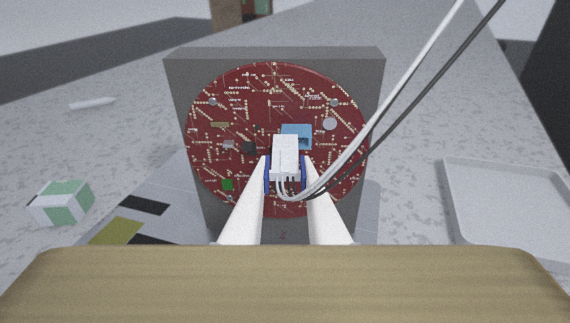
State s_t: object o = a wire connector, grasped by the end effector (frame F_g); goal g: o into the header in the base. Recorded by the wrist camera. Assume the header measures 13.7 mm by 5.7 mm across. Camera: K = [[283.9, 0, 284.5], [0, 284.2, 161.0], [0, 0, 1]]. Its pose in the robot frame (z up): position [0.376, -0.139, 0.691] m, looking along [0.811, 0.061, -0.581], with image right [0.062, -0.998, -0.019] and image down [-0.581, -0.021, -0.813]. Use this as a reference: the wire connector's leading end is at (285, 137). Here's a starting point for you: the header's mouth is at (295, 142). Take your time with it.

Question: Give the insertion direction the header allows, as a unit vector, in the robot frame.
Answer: [1.00, 0.00, 0.00]

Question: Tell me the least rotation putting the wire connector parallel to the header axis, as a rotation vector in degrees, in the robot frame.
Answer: [0, 9, -3]

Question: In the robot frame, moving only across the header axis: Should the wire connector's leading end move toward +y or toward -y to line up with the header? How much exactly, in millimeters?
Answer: 6 mm -y

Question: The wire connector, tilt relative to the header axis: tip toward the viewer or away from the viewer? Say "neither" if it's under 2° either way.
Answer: Toward

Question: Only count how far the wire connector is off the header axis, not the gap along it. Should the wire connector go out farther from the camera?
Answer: Yes

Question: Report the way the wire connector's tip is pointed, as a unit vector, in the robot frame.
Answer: [0.99, 0.05, 0.15]

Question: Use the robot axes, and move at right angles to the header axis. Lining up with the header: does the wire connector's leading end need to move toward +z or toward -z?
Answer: -z

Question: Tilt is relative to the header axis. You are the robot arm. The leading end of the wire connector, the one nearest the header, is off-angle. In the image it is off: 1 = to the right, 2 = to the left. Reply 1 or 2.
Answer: 2

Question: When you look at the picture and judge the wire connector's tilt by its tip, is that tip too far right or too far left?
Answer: The tip is too far left.
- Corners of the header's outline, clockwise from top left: (283, 137), (308, 137), (308, 146), (283, 146)
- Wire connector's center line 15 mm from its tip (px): (285, 156)
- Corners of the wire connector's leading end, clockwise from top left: (273, 133), (297, 133), (297, 141), (273, 141)
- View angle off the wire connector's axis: 39°
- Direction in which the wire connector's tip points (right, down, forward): [0.01, -0.70, 0.72]
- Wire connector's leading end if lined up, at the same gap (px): (295, 142)
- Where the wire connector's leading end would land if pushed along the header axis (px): (285, 136)
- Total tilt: 9°
